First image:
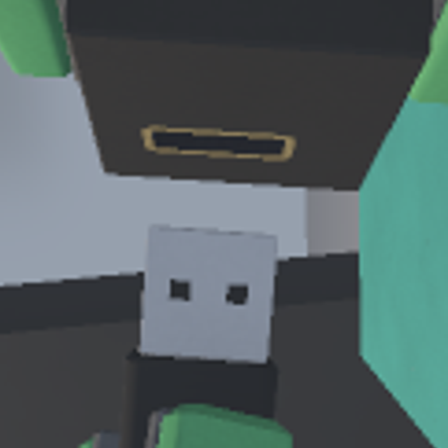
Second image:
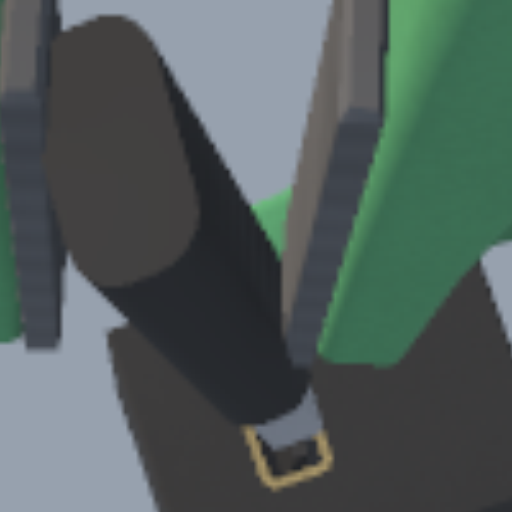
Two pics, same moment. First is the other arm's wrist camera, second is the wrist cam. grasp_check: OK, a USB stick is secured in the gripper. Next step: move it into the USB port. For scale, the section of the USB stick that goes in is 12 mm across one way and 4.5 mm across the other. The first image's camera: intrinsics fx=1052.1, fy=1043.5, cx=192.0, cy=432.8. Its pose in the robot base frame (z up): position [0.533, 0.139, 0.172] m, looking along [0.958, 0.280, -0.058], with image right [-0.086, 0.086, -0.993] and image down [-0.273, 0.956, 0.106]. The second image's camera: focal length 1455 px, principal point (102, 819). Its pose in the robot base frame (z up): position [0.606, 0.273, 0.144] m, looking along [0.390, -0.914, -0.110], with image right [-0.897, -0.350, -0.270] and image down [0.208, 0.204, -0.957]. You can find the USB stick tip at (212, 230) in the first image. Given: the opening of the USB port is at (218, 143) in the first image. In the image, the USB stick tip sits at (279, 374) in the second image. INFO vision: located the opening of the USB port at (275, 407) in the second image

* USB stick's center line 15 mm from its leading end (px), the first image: (199, 387)
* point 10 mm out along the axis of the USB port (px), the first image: (211, 247)
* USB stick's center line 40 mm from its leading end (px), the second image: (138, 188)
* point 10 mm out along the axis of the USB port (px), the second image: (280, 366)
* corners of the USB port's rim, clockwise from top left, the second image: (227, 352), (279, 334), (323, 462), (271, 480)
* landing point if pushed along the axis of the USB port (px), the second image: (275, 407)
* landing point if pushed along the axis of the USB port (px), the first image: (218, 143)

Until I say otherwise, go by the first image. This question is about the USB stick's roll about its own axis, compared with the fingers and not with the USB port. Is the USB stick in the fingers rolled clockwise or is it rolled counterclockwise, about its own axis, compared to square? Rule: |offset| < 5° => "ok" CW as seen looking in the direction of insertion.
counterclockwise

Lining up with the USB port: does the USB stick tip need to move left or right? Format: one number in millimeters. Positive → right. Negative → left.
0.0

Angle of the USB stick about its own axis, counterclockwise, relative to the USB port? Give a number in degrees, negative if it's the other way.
-3

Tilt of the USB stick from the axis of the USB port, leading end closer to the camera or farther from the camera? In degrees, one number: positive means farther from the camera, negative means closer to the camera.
-15

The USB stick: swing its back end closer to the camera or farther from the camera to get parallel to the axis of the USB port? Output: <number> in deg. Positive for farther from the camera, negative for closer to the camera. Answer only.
-15

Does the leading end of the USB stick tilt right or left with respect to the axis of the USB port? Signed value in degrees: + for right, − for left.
1

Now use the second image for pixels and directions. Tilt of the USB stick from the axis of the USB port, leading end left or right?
right

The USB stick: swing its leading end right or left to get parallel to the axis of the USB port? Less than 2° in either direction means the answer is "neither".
left
